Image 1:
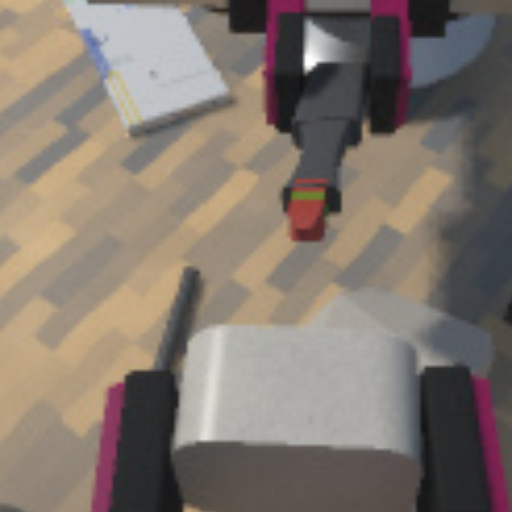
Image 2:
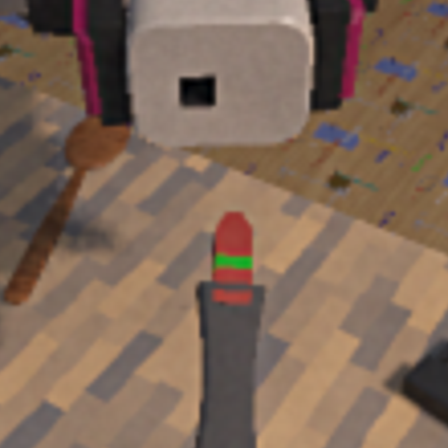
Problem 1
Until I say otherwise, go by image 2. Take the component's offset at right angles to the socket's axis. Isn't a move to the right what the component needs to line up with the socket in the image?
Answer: No
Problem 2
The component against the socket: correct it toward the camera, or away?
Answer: toward the camera
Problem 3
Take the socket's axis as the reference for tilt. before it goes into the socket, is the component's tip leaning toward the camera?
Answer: yes
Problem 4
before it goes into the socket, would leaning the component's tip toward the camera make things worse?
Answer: yes
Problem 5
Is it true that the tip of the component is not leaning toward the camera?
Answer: No
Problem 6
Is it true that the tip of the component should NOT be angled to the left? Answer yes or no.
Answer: no
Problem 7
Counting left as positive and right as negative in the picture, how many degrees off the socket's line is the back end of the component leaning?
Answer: 4°
